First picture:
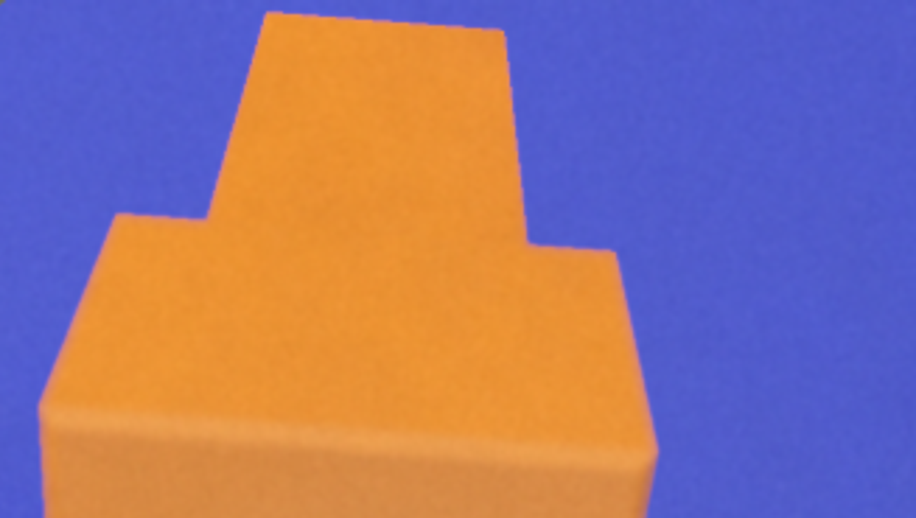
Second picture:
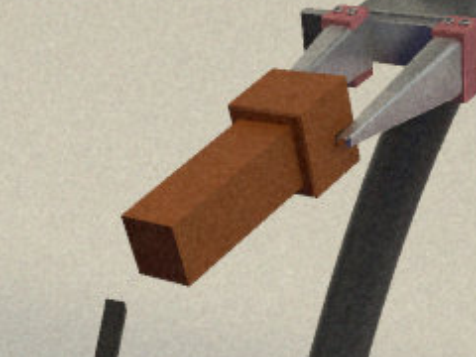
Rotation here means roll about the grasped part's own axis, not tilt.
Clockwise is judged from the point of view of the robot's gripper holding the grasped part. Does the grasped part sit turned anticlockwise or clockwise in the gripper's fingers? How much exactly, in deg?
3.4° clockwise

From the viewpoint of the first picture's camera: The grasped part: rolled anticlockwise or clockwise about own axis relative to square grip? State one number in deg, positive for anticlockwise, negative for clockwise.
-3.4

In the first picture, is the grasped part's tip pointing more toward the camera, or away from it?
Away

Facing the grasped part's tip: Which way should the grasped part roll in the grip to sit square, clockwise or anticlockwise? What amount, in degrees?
3.4° clockwise
